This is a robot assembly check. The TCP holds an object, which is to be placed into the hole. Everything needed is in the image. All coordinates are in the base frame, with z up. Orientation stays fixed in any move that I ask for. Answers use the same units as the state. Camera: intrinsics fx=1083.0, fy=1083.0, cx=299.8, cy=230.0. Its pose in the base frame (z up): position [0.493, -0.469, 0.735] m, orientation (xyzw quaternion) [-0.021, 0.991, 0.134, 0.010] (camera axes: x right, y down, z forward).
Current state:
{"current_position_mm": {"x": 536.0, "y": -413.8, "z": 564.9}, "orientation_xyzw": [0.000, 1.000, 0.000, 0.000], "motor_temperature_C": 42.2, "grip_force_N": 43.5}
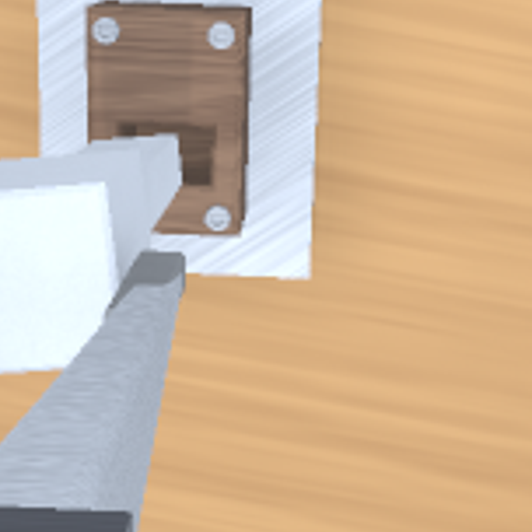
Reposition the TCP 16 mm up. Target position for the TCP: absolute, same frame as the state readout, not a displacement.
{"x": 536.0, "y": -413.8, "z": 580.9}
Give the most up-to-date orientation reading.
[0.000, 1.000, 0.000, 0.000]
